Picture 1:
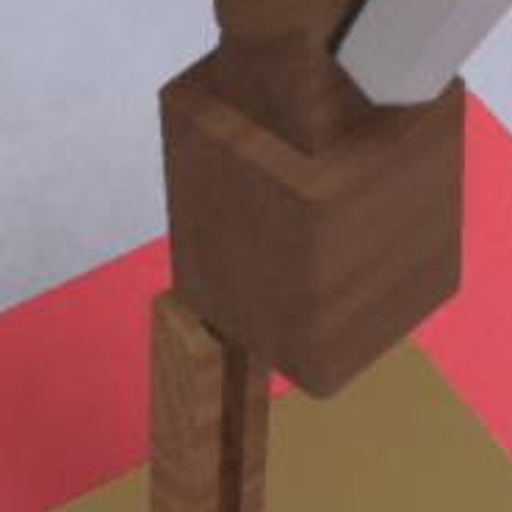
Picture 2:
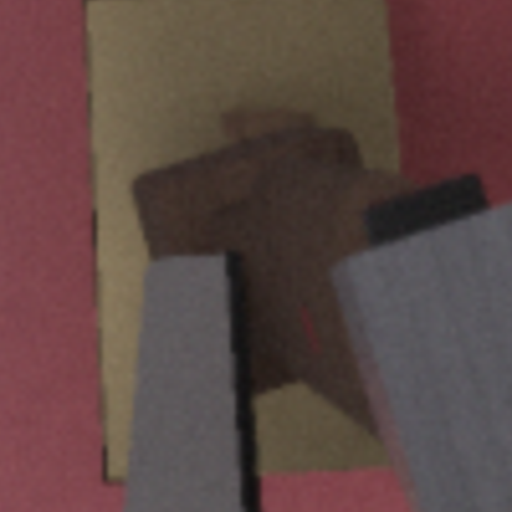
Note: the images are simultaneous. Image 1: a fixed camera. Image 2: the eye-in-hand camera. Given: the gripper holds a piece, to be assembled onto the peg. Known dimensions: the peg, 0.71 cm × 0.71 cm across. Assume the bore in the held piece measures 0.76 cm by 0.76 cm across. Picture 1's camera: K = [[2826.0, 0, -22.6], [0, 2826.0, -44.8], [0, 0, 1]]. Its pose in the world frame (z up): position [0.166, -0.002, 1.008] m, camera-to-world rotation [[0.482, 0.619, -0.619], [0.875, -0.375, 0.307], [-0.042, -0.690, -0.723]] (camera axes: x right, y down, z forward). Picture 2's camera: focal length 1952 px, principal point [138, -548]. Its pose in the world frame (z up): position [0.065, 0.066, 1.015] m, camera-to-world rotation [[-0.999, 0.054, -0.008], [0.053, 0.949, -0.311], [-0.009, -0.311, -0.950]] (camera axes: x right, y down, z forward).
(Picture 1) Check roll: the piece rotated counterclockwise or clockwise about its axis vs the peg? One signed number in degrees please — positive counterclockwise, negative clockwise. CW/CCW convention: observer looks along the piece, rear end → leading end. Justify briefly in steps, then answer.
Across its leading end, its midline runs from [239, 238] to [396, 346]
Matched to the peg, that would run from [258, 226] to [376, 359]
So it's rolled about 13° counterclockwise
Answer: 13
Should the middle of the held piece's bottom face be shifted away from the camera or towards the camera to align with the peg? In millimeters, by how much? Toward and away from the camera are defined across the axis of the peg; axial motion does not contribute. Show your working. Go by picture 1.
Leading end at [316, 291], peg at [212, 305]
Gap along the axis ≈ 1.2 mm
Pushed straight on, it lands at [315, 300]
Its miss has a component of 11.5 px away from the camera
Scale that way ≈ 10.25 px/mm
Offset = 11.5 / 10.25 = 1.1 mm
Answer: towards, 1.1 mm
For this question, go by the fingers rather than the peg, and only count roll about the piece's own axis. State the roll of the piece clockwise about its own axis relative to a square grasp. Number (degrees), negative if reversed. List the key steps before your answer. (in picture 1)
Across its leading end, its midline runs from [239, 238] to [396, 346]
Square in the fingers, that would run from [258, 226] to [376, 359]
So it's rolled about 13° counterclockwise
Answer: -13
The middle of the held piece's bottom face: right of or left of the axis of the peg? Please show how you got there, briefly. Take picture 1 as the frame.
Leading end at [316, 291], peg at [212, 305]
Gap along the axis ≈ 1.2 mm
Pushed straight on, it lands at [315, 300]
Its miss has a component of 103.1 px right
Scale that way ≈ 12.78 px/mm
Offset = 103.1 / 12.78 = 8.1 mm
Answer: right
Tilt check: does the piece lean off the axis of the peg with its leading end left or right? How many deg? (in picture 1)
right, 4°
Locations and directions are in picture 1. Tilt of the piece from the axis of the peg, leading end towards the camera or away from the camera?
towards
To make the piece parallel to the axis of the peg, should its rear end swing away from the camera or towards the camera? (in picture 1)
towards
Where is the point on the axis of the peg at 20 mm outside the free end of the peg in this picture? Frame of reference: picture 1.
[216, 142]
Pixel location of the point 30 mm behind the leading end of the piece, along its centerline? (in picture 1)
[309, 8]
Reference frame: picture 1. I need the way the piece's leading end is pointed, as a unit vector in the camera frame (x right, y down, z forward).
[0.09, 0.75, 0.65]
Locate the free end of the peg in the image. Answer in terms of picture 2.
[277, 155]
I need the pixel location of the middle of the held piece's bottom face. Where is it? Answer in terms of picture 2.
[242, 244]
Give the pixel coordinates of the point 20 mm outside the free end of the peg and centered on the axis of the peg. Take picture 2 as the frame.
[292, 163]
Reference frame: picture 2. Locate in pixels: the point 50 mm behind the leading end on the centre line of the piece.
[357, 297]
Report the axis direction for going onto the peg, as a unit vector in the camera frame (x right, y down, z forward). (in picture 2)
[0.01, 0.31, 0.95]
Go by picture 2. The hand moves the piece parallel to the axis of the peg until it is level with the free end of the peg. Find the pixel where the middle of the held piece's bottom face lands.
[242, 243]
